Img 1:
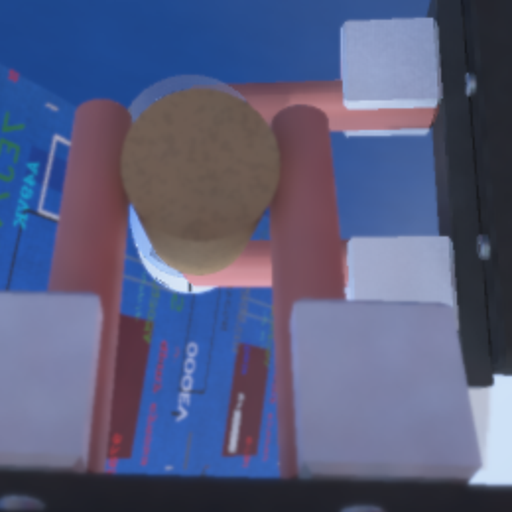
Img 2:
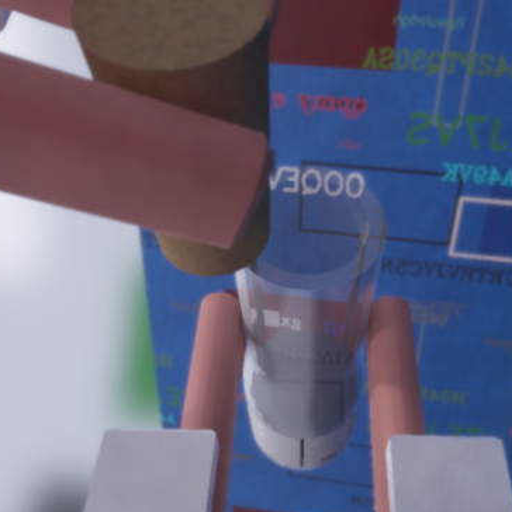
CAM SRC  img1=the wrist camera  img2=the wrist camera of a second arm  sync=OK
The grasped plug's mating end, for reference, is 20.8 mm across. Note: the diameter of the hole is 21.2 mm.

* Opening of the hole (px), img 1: (190, 141)

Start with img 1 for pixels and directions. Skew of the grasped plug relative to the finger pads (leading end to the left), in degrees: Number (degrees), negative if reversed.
0

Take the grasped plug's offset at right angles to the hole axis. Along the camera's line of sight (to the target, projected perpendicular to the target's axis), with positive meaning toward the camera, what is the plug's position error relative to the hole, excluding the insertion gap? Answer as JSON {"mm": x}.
{"mm": 16.0}
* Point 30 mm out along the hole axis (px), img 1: (189, 81)
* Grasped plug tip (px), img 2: (214, 230)
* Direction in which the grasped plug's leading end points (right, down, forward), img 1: [0.00, 0.31, 0.95]
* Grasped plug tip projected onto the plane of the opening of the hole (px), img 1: (198, 223)
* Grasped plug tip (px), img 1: (198, 223)
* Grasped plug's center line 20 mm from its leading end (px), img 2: (196, 141)
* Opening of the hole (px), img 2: (307, 224)
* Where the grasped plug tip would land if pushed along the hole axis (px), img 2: (214, 231)
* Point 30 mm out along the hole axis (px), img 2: (311, 73)
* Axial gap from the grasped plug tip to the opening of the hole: 0.1 mm
